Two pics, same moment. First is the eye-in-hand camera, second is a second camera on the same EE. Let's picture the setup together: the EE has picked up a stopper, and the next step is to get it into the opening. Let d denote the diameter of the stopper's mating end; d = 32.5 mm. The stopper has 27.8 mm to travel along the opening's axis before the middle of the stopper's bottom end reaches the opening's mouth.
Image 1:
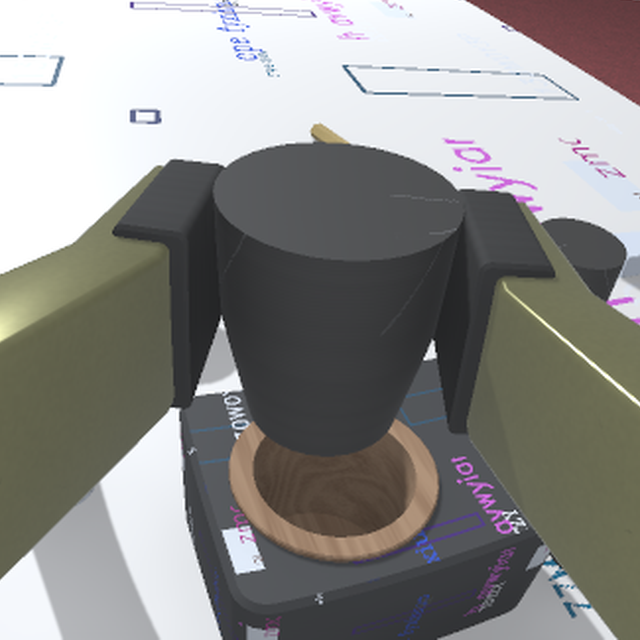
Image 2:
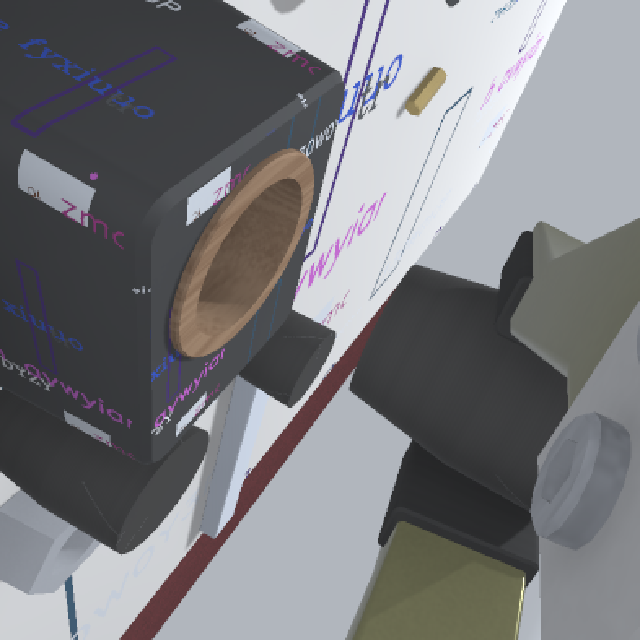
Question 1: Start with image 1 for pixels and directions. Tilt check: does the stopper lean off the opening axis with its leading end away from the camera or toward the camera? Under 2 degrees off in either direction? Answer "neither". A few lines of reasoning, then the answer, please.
If it were straight, the stopper would be seen about 44° from end-on
It's seen about 45° from end-on
Its tail end leans 45 - 44 = 1° away from the camera, so its leading end points toward the camera
So: neither
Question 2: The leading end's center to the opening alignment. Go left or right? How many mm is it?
right, 4.3 mm
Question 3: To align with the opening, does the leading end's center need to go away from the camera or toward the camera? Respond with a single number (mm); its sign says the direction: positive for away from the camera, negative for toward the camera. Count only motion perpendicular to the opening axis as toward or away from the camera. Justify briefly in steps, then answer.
Image 1: leading end at (322, 401), opening at (335, 470)
Image 2: leading end at (383, 328), opening at (252, 259)
Let g be the gap along the axis, d the offset away from image 1's camera, and s the offset to the right in image 1
s ≈ -4.3 mm
In image 1 it looks 11.2 mm out along the axis: 0.62 g + 0.78 d + 0.02 s = 11.2
In image 2 it looks 23.7 mm out along the axis: 0.95 g + 0.29 d + 0.12 s = 23.7
Solving: g = 27.8 mm, d = -7.6 mm
So: +7.6
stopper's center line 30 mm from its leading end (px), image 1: (334, 253)
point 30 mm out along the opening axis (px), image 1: (354, 366)
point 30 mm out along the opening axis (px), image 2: (395, 342)
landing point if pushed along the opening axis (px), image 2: (240, 245)
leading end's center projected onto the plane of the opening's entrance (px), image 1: (308, 496)
